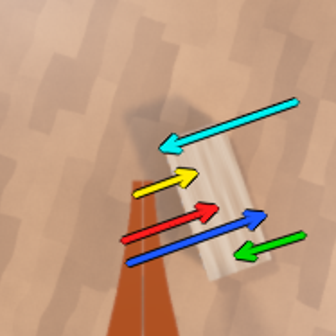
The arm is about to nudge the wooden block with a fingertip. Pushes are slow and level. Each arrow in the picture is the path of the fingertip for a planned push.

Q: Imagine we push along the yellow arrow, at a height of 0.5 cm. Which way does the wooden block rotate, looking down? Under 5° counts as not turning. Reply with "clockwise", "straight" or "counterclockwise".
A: clockwise
